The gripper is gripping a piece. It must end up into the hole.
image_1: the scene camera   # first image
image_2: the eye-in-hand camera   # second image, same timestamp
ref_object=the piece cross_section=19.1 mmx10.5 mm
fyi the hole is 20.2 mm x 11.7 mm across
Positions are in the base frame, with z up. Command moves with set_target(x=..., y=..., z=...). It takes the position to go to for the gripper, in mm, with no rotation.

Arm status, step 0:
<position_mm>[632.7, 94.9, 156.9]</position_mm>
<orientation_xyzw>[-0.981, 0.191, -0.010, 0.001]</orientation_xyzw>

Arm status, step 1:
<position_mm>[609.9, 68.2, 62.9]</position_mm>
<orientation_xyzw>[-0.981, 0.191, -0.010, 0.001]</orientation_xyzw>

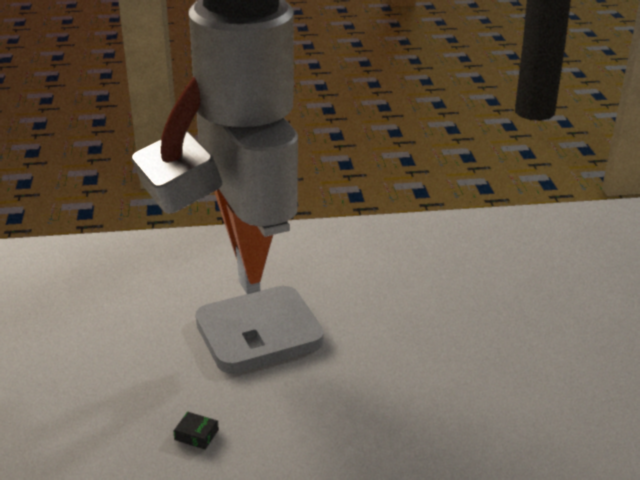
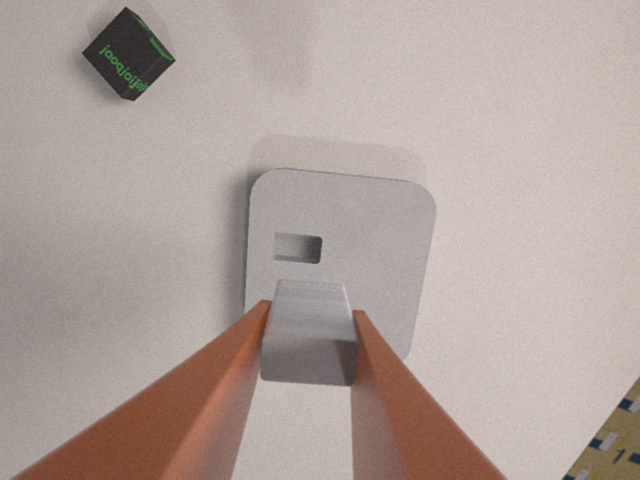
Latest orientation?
[-0.981, 0.191, -0.010, 0.001]

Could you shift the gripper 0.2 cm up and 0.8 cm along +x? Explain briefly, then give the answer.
Now at [609.9, 68.2, 62.9]
Move by [8.0, 0.0, 2.0]
x: 609.9 + 8.0 = 617.9
y: 68.2 + 0.0 = 68.2
z: 62.9 + 2.0 = 64.9
Final answer: set_target(x=617.9, y=68.2, z=64.9)

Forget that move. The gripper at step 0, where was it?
[632.7, 94.9, 156.9]

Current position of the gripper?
[609.9, 68.2, 62.9]
